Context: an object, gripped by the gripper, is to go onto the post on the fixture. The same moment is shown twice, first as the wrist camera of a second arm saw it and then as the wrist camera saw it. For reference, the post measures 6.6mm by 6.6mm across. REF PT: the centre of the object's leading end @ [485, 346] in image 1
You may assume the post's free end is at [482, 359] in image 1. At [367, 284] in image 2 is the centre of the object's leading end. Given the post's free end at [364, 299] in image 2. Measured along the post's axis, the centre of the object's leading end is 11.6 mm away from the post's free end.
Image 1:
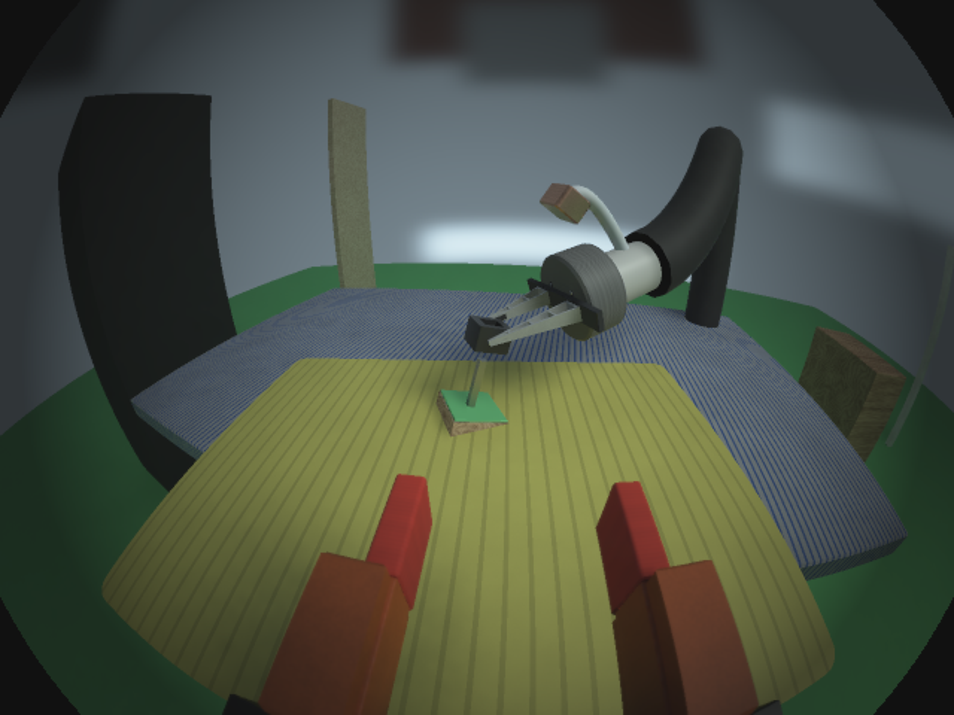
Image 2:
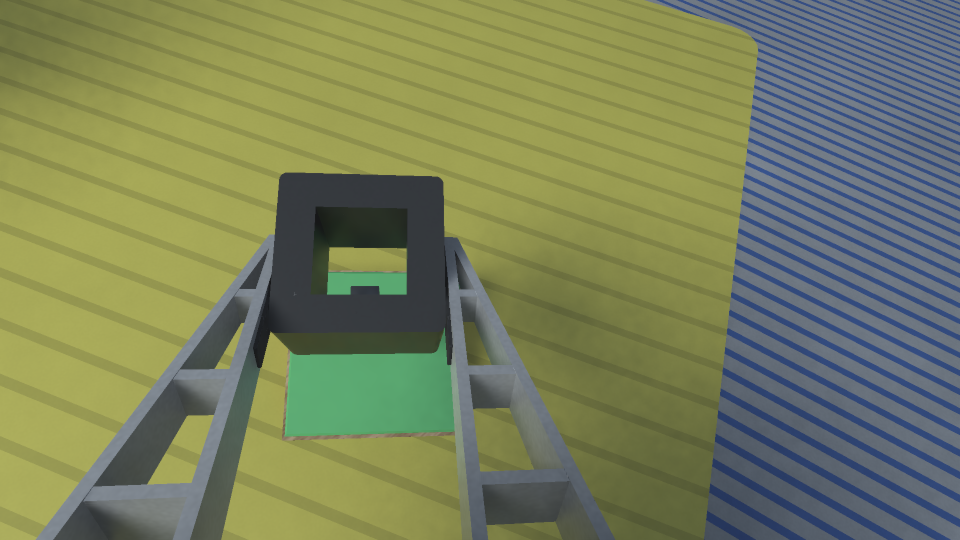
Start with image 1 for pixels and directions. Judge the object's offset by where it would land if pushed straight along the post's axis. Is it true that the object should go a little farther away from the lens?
No
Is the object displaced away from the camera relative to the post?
Yes
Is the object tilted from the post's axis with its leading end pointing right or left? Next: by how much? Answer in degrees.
0°
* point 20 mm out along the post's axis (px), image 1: [488, 338]
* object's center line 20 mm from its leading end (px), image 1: [490, 324]
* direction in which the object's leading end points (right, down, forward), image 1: [-0.24, 0.91, 0.35]
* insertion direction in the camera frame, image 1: [-0.24, 0.91, 0.34]
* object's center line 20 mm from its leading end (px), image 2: [361, 253]
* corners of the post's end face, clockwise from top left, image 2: [350, 286], [379, 286], [378, 313], [349, 313]
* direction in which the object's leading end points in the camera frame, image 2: [-0.13, 0.31, 0.94]
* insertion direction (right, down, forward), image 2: [-0.13, 0.31, 0.94]
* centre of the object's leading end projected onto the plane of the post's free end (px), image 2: [370, 298]
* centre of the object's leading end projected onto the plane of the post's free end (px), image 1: [481, 358]
